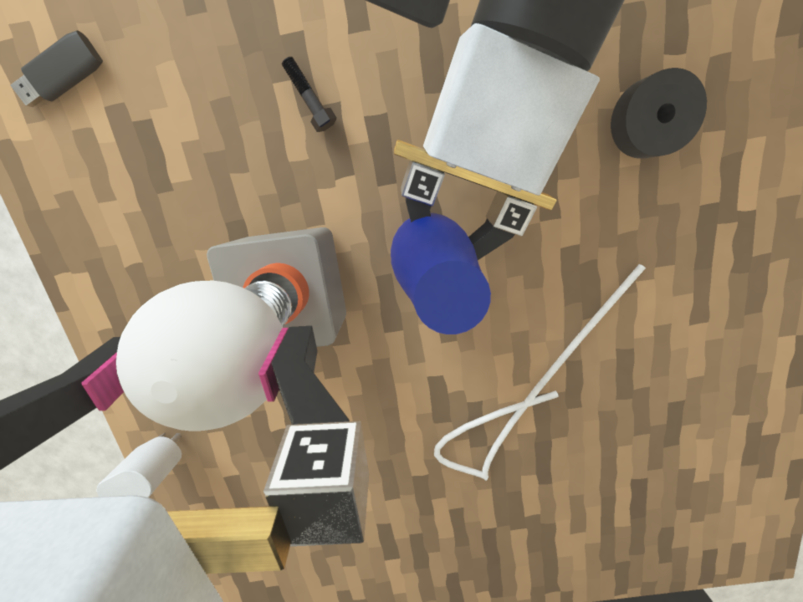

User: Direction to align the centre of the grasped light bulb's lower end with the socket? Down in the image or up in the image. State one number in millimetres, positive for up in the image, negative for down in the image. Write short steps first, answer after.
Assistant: Leading end at [267, 304], socket at [272, 297]
Gap along the axis ≈ 5.3 mm
Pushed straight in, it lands at [271, 301]
Its miss has a component of 4.1 px down in the image
Scale that way ≈ 1.86 px/mm
Offset = 4.1 / 1.86 = 2.2 mm
So: 2.2
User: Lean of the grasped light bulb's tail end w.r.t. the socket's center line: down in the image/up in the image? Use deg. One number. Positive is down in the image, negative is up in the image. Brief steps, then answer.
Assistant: Leading end at [267, 304]
50 mm back along its center line: [219, 345]
If it were straight, that would be at [218, 344]
The difference has a component of 0.6 px down in the image
At about 2.52 px/mm, that's 0.6 / 2.52 = 0.2 mm
Its tail end leans asin(0.2 / 50) = 0° that way
So: 0
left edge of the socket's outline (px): [246, 297]
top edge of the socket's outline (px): [269, 272]
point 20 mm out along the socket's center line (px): [257, 309]
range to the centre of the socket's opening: 19.5 cm
